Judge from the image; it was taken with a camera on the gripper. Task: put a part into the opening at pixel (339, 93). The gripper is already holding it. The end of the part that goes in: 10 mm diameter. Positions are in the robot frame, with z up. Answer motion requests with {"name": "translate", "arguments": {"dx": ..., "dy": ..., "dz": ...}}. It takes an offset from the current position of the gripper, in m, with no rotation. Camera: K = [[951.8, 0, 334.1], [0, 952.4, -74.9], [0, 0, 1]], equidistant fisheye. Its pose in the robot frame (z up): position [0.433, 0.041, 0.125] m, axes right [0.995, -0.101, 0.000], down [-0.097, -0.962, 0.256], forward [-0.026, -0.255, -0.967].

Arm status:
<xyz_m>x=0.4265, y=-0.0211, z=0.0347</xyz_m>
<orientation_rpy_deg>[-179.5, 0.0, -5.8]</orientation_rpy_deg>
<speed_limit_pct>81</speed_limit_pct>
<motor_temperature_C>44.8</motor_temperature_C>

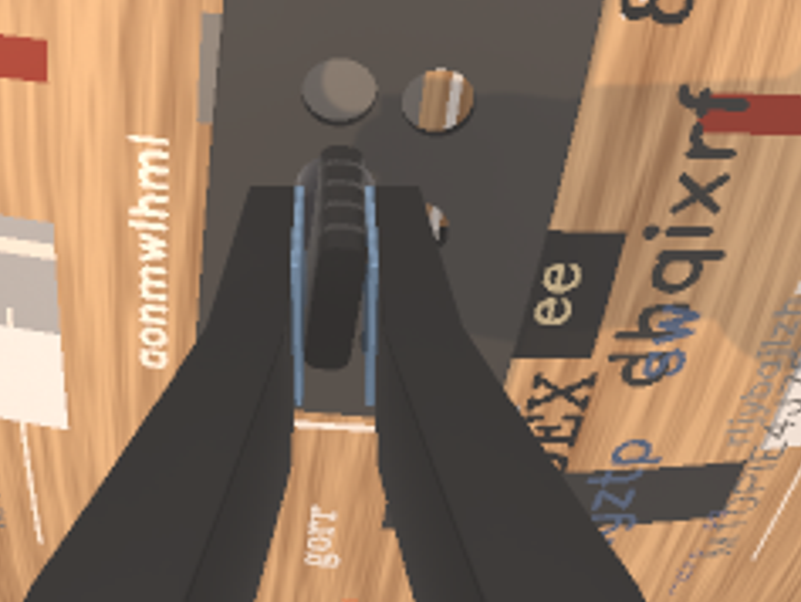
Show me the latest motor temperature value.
44.8 C

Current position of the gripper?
x=0.4265, y=-0.0211, z=0.0347

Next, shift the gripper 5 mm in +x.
{"name": "translate", "arguments": {"dx": 0.0050, "dy": 0.0000, "dz": 0.0000}}

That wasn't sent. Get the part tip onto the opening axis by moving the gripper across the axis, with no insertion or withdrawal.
{"name": "translate", "arguments": {"dx": 0.0013, "dy": 0.0066, "dz": 0.0000}}
